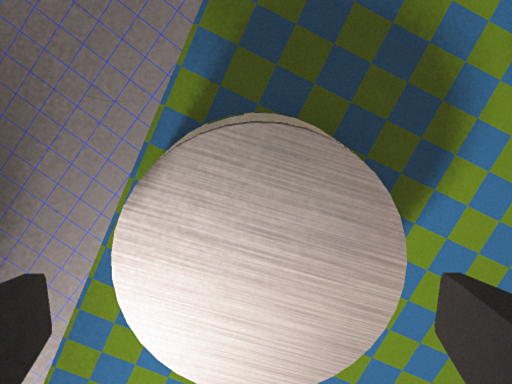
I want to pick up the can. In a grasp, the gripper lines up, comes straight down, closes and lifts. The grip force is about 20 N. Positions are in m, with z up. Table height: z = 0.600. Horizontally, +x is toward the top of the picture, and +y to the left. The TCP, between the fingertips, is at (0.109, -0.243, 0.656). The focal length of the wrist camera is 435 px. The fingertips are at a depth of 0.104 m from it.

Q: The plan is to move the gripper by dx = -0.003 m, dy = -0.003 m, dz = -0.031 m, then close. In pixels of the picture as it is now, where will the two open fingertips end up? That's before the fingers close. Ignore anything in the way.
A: (103, 259) and (403, 259)

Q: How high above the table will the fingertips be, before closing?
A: 0.025 m

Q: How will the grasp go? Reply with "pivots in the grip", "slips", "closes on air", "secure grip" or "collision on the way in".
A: secure grip
